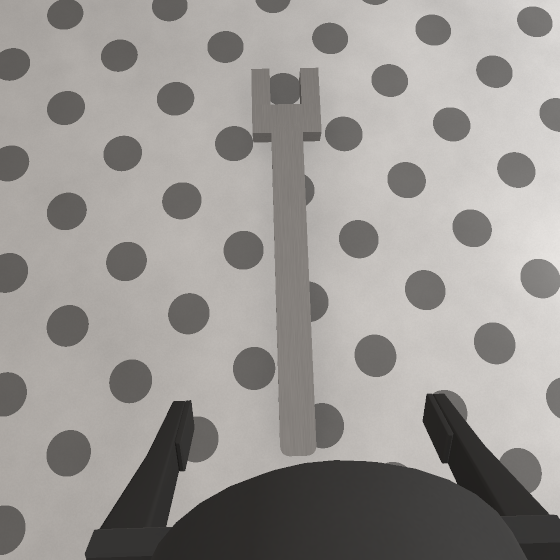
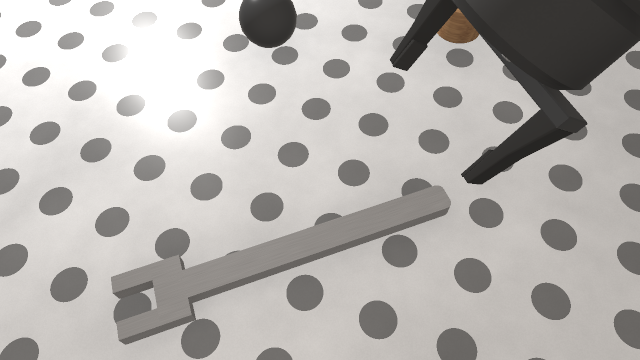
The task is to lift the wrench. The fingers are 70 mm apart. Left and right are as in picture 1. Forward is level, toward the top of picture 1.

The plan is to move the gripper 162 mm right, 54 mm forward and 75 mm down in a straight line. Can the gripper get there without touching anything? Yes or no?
No
